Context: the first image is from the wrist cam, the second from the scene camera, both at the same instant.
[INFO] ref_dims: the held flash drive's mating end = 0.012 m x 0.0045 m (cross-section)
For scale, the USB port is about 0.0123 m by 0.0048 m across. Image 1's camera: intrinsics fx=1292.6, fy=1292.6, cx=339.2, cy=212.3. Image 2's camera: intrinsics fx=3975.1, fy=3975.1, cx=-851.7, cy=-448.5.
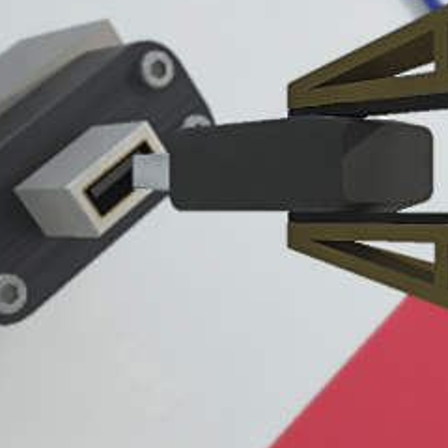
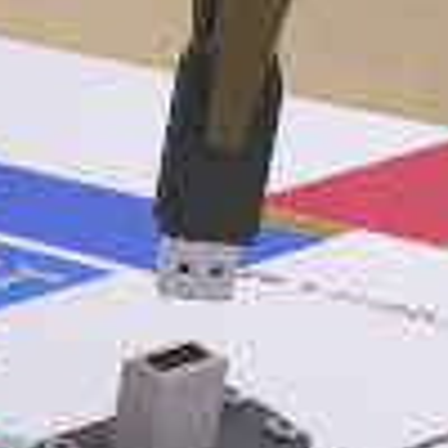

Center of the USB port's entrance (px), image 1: (123, 178)
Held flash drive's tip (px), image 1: (171, 173)
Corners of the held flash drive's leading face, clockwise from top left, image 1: (132, 155), (209, 157), (209, 190), (132, 189)
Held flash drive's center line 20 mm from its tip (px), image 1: (256, 169)
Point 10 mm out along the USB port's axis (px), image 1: (159, 176)
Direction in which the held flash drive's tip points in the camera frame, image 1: [-0.62, 0.00, 0.78]
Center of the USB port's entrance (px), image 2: (176, 357)
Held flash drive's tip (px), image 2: (192, 294)
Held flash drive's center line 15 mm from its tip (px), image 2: (206, 212)
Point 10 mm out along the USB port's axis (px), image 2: (186, 304)
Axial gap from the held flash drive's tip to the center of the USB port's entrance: 12 mm
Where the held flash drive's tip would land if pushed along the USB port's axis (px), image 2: (181, 356)
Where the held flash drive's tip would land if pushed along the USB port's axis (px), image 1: (128, 175)
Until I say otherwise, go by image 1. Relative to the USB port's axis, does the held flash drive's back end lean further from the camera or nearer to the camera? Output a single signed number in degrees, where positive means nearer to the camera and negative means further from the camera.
0
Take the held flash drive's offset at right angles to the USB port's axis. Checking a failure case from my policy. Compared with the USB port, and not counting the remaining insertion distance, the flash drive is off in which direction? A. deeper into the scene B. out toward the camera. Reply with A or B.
A
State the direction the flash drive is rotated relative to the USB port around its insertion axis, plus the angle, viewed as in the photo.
clockwise, 37°
